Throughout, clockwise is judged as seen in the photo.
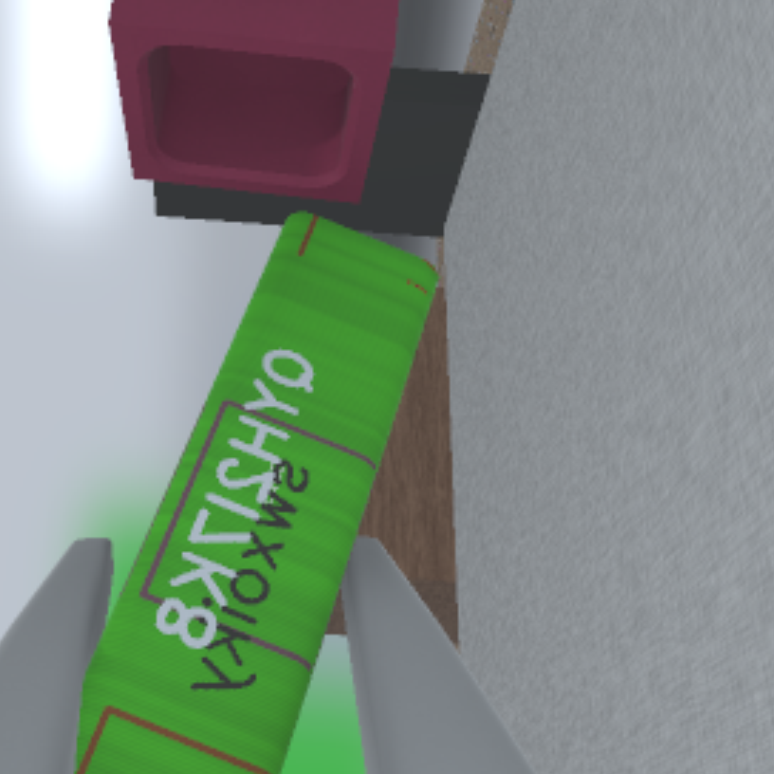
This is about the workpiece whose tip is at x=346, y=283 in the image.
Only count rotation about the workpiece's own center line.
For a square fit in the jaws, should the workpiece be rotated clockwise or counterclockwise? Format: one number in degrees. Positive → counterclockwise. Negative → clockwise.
+12
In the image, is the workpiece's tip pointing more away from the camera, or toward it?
Away
